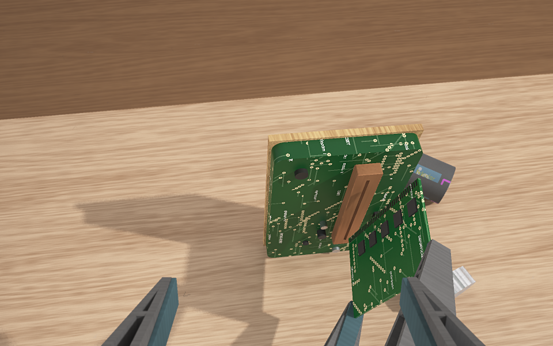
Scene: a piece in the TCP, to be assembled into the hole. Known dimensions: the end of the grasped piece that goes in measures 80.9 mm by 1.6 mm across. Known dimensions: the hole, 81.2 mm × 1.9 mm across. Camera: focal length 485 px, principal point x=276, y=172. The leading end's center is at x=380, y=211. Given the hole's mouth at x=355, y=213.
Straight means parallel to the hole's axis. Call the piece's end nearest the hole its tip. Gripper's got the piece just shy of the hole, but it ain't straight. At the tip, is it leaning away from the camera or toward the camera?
Away
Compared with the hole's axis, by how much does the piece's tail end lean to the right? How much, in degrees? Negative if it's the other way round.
-7
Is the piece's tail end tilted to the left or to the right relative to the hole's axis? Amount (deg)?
7° left
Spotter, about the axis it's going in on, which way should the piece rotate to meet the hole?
Counterclockwise
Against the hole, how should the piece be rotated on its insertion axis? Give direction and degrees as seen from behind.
Anticlockwise 17°
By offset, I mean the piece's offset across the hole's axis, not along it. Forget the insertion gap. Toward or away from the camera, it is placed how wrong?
Too much toward the camera
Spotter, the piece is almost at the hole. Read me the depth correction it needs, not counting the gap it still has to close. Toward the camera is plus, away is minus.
-10.3 mm
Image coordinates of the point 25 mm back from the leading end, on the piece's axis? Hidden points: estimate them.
x=384, y=250
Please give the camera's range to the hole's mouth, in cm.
31.0 cm
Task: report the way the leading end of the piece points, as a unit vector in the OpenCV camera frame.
[0.02, -0.84, 0.54]
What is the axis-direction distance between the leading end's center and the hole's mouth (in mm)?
7.1
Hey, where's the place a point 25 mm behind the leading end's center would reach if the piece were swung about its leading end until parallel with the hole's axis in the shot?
x=390, y=250
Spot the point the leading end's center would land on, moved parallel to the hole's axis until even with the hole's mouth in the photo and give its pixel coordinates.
x=377, y=201
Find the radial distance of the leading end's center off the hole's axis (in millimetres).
18.4
